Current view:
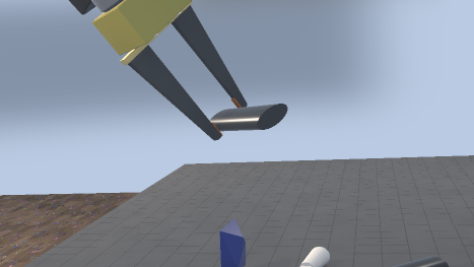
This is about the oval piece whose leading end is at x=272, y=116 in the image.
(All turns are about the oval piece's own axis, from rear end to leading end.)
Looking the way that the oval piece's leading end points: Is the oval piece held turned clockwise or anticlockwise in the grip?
Anticlockwise
